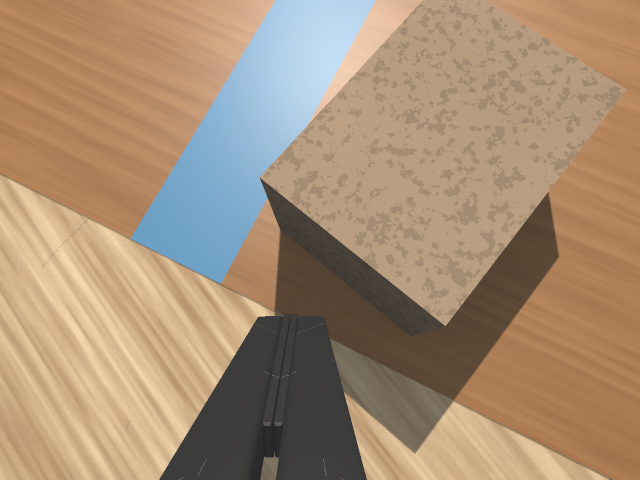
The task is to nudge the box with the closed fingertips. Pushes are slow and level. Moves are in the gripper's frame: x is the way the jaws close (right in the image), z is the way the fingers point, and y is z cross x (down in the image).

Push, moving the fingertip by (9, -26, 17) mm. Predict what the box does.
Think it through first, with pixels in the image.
The push goes from (291, 326) to (328, 208).
In the image, it goes mostly up.
The center of mass is at (427, 170). Projected to the push's height, it's at (435, 153).
The push's line passes left of the center of mass.
Pushing up, left of the center of mass, turns it clockwise.
Answer: It slides, and turns clockwise by about 10° (seen from above).

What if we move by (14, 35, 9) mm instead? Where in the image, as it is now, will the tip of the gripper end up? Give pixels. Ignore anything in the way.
(344, 418)
